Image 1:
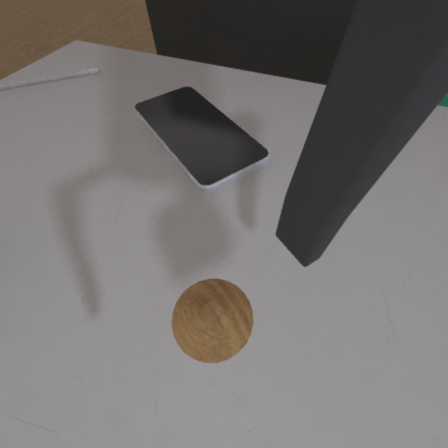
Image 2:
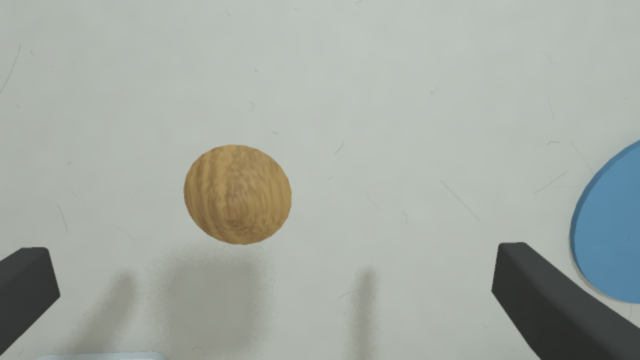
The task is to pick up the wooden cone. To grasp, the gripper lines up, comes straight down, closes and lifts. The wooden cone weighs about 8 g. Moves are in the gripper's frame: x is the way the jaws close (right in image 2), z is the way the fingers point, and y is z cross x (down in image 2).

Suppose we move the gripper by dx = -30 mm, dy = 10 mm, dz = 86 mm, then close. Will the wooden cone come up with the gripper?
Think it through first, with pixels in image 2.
Open fingertips: (115, 182) and (337, 180)
Their height above the table: 11 mm
Way in: clear.
The fingers overlap it by 6 mm from their tips.
They meet a corner or a slope.
That's too steep for friction to hold.
Answer: No.
